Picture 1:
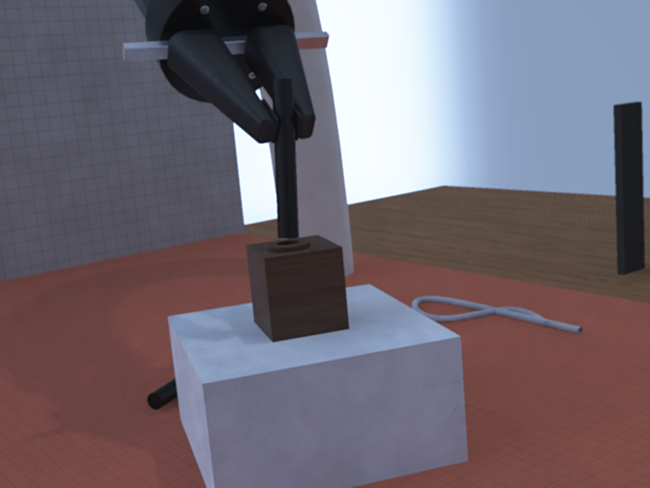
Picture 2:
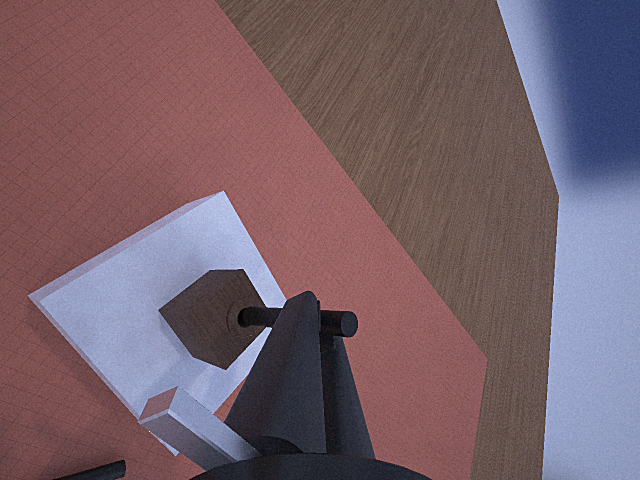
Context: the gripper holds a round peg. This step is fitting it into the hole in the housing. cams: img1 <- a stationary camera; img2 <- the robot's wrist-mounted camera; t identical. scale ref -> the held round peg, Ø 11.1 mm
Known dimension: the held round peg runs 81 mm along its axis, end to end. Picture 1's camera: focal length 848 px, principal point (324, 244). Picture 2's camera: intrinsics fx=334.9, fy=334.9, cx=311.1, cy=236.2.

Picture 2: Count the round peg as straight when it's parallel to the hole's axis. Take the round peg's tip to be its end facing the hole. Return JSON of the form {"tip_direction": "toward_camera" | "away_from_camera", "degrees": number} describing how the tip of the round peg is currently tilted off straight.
{"tip_direction": "away_from_camera", "degrees": 3}
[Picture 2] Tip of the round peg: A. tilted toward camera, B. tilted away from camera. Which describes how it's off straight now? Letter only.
B
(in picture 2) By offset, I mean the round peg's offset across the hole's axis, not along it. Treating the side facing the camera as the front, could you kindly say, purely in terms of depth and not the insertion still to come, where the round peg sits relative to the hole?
Behind it
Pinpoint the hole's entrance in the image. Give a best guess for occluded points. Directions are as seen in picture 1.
(287, 242)
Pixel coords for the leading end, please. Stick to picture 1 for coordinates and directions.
(288, 237)
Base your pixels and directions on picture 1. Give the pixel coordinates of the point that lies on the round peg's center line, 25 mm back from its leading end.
(286, 189)
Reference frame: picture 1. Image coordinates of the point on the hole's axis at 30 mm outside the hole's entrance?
(282, 185)
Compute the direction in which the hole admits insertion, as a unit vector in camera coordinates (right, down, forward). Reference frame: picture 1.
[0.09, 0.98, 0.19]
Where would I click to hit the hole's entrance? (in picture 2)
(245, 317)
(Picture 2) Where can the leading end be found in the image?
(251, 315)
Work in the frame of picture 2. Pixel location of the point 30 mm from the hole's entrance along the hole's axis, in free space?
(276, 322)
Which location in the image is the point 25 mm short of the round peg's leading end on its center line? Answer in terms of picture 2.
(274, 317)
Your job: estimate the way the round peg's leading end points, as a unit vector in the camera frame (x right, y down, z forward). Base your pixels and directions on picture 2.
[-0.66, 0.13, 0.74]
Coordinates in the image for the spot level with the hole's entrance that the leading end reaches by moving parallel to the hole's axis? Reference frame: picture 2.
(247, 315)
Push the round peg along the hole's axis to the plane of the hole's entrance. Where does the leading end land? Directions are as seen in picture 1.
(289, 243)
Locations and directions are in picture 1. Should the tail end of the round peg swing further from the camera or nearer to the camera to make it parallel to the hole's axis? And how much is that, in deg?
1° nearer
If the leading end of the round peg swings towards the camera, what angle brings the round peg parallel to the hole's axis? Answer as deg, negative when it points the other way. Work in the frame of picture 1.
-1
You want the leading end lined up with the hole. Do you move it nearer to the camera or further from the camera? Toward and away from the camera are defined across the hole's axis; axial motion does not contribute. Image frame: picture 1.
further
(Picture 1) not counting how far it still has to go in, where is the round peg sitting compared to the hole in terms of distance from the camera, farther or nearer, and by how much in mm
nearer, 1.9 mm
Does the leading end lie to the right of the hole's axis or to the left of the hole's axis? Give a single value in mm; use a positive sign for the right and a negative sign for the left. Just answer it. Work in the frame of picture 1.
0.7
